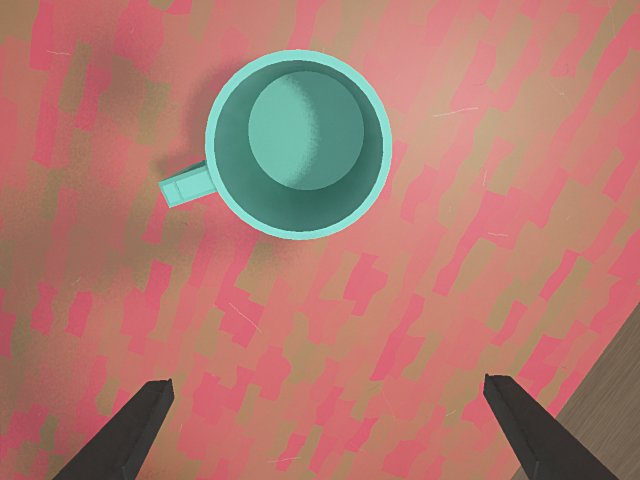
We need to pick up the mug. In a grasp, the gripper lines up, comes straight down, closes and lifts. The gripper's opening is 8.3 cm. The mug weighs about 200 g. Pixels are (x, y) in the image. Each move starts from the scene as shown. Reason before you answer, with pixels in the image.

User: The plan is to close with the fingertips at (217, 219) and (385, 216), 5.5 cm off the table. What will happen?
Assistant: Way in: clear.
The fingers overlap it by 3.2 cm from their tips.
They meet a corner or a slope.
That's too steep for friction to hold.
Answer: It slips out as the fingers close.

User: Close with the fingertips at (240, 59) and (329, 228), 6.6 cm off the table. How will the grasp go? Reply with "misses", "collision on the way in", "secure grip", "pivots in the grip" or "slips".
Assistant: Way in: clear.
The fingers overlap it by 2.2 cm from their tips.
Width at the pads: 7.2 cm
Once gripped, the pads press on it about 10° from head-on.
Weight: about 200 g
Center of mass: (292, 143), 0.1 cm horizontally from the middle of where it's gripped
The pads can hold that.
Answer: secure grip
